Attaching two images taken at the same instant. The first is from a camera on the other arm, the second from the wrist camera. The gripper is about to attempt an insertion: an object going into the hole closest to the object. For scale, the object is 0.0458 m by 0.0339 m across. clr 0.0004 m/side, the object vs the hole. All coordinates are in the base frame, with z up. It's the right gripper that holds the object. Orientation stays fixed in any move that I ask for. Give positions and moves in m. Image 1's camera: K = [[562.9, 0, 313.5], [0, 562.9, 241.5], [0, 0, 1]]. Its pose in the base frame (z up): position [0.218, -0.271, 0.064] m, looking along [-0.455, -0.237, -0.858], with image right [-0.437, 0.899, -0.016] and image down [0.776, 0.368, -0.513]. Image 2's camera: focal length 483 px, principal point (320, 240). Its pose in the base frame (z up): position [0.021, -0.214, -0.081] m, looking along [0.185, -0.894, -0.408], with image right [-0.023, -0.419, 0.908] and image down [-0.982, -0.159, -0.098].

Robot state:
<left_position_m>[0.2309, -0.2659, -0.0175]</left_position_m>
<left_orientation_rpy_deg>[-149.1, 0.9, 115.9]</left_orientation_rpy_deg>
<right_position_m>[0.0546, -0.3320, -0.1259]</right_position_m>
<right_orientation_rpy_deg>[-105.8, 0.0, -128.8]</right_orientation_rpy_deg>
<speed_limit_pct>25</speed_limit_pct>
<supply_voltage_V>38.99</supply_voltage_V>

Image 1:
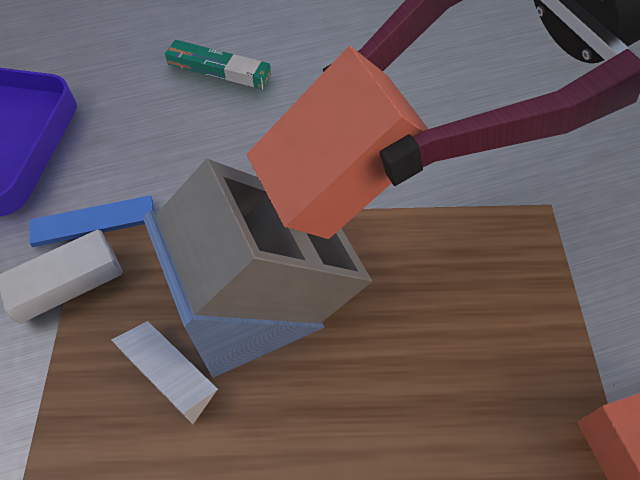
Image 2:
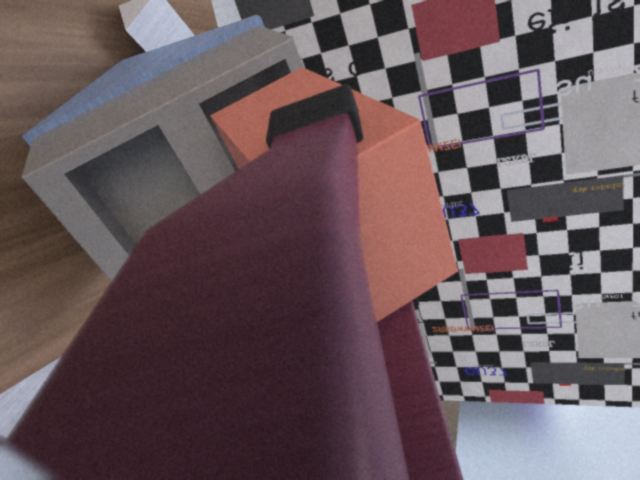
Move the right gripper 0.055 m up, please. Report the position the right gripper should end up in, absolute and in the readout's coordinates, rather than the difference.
[0.0546, -0.3320, -0.0709]
